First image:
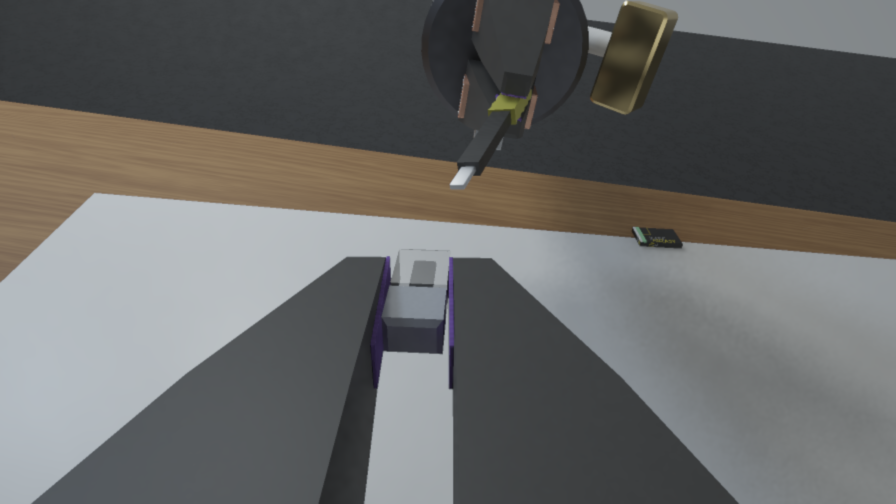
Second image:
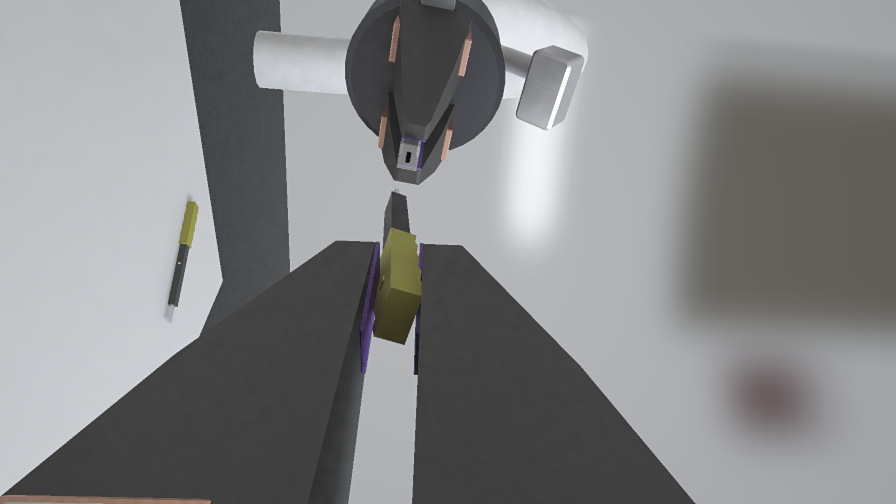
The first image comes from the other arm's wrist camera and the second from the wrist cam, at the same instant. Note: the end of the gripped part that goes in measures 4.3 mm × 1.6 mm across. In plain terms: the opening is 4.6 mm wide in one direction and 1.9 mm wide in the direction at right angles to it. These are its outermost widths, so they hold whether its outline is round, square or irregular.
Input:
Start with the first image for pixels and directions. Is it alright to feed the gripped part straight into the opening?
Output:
Not yet. Swing the gripped part's back end 14° left and 5° away from the camera, pivoting on its tip. Turn it 9° counterclockwise, as seen from its back end. Shift the gripped part 0.50 cm left and 0.10 cm toward the camera. Then push it straight in.

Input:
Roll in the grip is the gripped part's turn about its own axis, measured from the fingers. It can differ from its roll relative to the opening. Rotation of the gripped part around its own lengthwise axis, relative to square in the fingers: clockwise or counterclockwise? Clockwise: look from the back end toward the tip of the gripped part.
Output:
Clockwise
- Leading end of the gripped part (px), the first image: [457, 187]
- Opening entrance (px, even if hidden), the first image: [425, 264]
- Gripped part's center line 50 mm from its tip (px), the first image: [498, 122]
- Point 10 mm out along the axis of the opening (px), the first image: [429, 240]
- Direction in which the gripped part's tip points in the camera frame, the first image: [-0.30, 0.54, -0.79]
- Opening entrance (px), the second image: [408, 157]
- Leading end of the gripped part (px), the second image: [395, 195]
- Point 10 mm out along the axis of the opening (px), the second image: [406, 167]
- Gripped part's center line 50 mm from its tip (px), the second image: [396, 244]
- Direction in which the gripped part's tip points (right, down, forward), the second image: [-0.10, -0.32, 0.94]
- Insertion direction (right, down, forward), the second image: [0.01, -0.53, 0.85]
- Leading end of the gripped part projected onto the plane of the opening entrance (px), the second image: [406, 144]
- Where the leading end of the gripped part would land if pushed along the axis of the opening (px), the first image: [448, 272]

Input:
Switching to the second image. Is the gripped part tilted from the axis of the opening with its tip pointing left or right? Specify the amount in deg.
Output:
Left, 3°

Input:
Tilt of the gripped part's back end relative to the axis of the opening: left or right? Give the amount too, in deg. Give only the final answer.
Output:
Right, 3°
